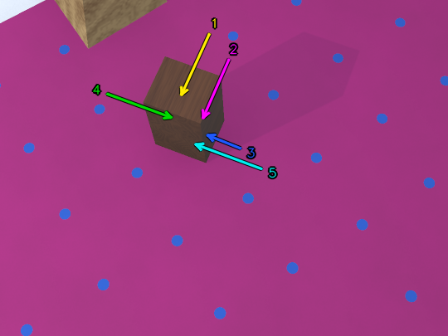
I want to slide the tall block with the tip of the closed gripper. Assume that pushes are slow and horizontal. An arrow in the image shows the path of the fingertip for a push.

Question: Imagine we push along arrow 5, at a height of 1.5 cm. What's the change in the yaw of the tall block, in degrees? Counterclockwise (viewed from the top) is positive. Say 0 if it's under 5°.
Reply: -21
